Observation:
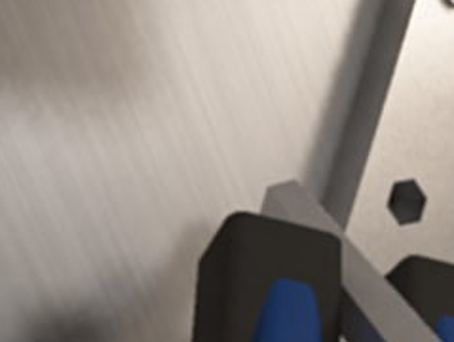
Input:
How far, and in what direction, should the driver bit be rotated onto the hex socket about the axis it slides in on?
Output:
8 degrees clockwise
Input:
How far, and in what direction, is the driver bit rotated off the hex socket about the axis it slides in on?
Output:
8 degrees counterclockwise
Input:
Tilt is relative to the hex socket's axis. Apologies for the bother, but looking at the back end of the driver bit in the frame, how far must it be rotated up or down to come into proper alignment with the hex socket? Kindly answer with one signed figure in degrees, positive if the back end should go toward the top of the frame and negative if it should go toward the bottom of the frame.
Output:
+17°
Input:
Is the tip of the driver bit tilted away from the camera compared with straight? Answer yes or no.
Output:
yes
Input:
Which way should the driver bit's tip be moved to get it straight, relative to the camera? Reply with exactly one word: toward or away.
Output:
toward
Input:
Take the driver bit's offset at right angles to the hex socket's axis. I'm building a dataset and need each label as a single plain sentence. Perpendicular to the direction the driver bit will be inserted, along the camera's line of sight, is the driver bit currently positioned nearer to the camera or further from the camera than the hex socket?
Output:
It is positioned nearer to the camera.
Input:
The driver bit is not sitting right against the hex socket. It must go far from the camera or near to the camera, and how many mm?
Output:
Far from the camera, by 25 mm.
